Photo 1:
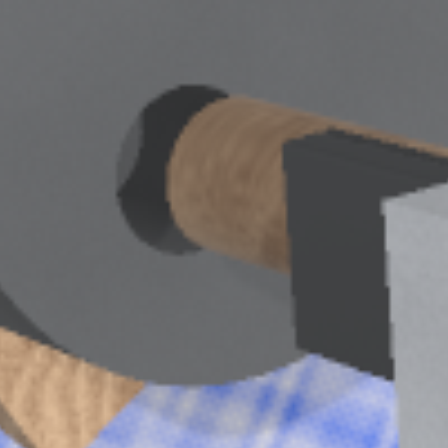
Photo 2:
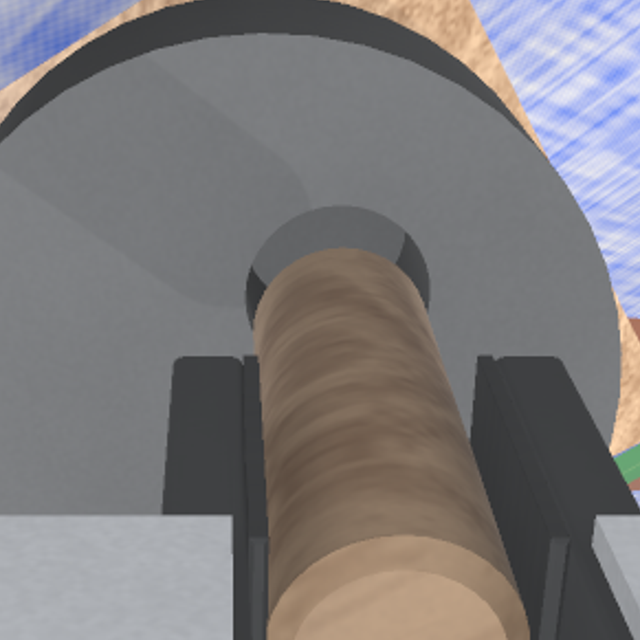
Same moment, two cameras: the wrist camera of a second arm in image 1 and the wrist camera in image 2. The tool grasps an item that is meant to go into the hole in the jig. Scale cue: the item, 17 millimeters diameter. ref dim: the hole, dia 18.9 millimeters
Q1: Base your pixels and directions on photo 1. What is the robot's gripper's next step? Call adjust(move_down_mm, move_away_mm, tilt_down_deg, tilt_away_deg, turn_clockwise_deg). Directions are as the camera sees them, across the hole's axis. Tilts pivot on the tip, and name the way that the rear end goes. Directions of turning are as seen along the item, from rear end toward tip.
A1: adjust(0.9, 0.1, 0, 0, 0)
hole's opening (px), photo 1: (188, 169)
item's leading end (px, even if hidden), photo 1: (223, 171)
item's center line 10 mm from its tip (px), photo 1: (279, 188)
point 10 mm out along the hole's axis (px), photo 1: (241, 185)
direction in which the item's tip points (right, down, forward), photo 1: [-0.60, -0.18, 0.78]
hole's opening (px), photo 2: (337, 296)
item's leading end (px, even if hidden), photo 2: (339, 326)
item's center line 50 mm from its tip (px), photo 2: (384, 583)
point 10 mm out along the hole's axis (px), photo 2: (344, 331)
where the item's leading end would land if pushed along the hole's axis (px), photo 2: (334, 304)
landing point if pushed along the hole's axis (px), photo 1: (189, 162)

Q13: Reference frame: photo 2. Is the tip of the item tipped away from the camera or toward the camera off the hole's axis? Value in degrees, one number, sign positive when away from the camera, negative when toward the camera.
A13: 0
